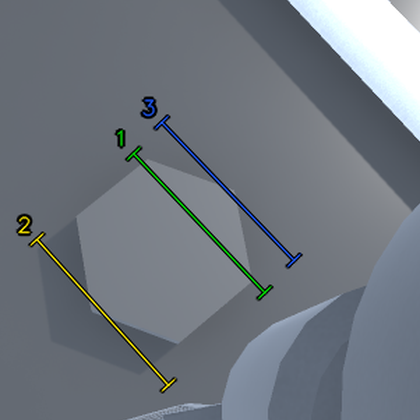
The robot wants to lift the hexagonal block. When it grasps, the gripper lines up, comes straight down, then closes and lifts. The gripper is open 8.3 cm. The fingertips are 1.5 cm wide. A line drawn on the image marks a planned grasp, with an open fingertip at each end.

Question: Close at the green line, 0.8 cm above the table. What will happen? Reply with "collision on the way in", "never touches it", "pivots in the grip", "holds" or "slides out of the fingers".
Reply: holds
